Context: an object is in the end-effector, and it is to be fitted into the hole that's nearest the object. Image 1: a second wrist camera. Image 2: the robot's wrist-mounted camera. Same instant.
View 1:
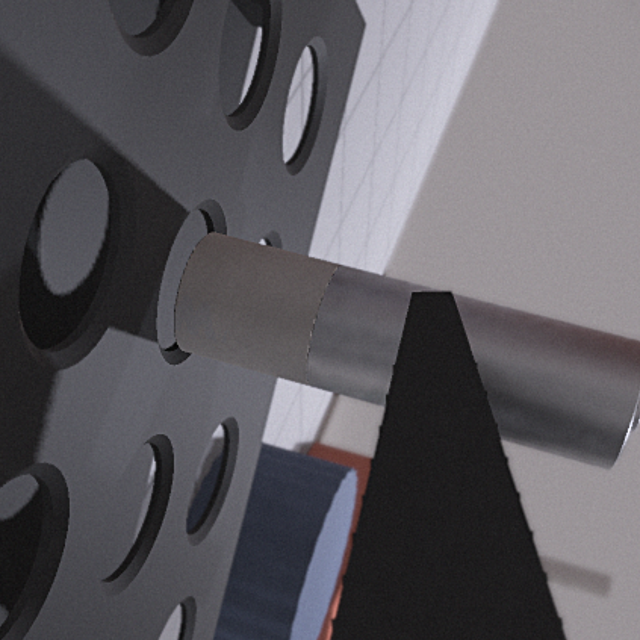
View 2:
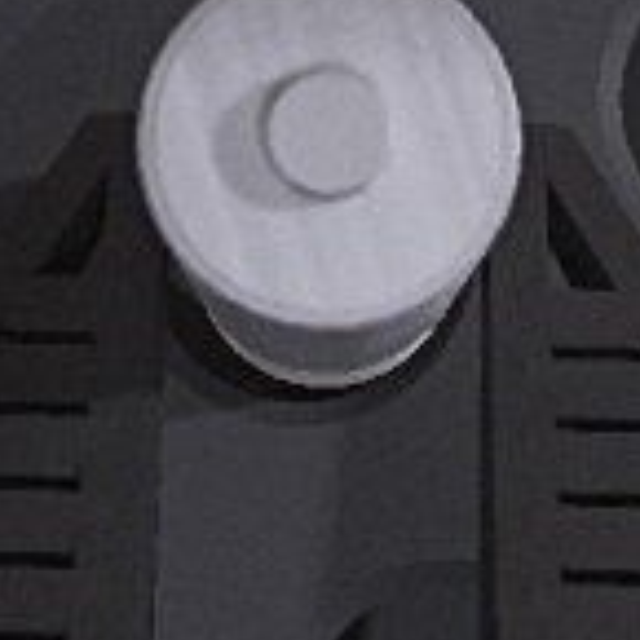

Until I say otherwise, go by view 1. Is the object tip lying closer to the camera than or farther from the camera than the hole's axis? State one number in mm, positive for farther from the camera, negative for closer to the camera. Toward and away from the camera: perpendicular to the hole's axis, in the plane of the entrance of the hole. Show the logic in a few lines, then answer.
Tip at (198, 291), hole at (194, 283)
Gap along the axis ≈ 0.2 mm
Pushed straight in, it lands at (196, 291)
Its miss has a component of 3.8 px farther from the camera
Scale that way ≈ 2.97 px/mm
Offset = 3.8 / 2.97 = 1.3 mm
Answer: +1.3

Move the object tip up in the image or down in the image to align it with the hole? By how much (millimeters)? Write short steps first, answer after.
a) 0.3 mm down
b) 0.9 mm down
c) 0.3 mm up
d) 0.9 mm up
Tip at (198, 291), hole at (194, 283)
Gap along the axis ≈ 0.2 mm
Pushed straight in, it lands at (196, 291)
Its miss has a component of 7.4 px down in the image
Scale that way ≈ 8.64 px/mm
Offset = 7.4 / 8.64 = 0.9 mm
Answer: d
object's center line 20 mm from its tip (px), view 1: (361, 335)
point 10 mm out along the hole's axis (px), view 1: (276, 304)
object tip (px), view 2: (325, 256)
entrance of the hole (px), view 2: (298, 248)
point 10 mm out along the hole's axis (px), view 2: (297, 229)
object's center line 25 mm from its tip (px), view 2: (326, 208)
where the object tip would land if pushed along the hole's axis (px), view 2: (325, 257)

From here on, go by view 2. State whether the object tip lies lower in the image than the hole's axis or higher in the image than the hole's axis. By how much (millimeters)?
0.5 mm lower
